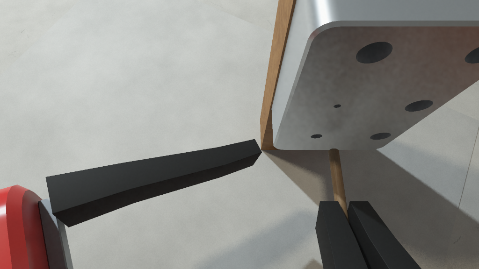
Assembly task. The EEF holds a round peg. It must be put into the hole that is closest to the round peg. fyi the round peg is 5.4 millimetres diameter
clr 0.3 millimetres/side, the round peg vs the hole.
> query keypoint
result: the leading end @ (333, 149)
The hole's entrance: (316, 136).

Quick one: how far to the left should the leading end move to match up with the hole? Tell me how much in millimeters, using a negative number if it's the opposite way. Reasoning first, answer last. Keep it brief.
Leading end at (333, 149), hole at (316, 136)
Gap along the axis ≈ 6.5 mm
Pushed straight in, it lands at (331, 138)
Its miss has a component of 14.9 px to the right
Scale that way ≈ 1.94 px/mm
Offset = 14.9 / 1.94 = 7.7 mm
Answer: +7.7
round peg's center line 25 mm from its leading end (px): (339, 196)
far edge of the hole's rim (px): (316, 138)
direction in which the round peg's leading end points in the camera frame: [0.00, -0.93, 0.38]
